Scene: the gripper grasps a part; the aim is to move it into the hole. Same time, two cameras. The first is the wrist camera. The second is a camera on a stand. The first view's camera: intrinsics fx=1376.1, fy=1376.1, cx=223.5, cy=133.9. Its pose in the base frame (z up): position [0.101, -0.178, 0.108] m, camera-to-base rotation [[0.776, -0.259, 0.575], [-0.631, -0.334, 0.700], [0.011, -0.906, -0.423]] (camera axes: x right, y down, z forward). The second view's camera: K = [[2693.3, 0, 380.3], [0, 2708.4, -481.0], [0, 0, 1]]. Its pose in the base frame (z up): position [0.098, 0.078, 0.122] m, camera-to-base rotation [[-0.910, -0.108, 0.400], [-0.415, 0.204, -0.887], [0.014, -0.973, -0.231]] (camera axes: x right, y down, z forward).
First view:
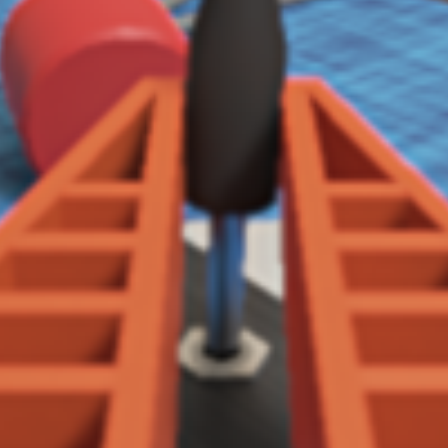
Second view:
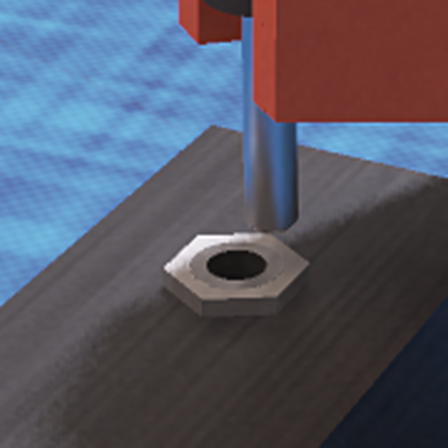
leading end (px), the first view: (221, 345)
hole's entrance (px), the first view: (221, 350)
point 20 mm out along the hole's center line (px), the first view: (223, 187)
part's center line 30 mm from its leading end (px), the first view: (235, 85)
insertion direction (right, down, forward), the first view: [-0.01, 0.91, 0.42]
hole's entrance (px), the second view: (236, 265)
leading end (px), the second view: (271, 225)
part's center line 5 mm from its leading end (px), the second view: (270, 161)
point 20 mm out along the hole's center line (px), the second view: (237, 9)
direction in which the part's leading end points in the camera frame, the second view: [0.00, 0.98, 0.20]
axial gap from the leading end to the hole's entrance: 3 mm
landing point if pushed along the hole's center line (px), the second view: (271, 257)
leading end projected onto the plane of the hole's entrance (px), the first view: (221, 365)
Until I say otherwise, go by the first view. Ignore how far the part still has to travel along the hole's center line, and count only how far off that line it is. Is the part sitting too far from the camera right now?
No
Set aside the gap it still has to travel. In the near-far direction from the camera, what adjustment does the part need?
Move it farther from the camera.
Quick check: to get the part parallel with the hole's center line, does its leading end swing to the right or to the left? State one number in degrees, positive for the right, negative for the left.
2
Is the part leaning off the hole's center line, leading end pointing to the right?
no
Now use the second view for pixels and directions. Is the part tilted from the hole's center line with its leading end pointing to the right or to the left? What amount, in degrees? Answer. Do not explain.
right, 1 degree
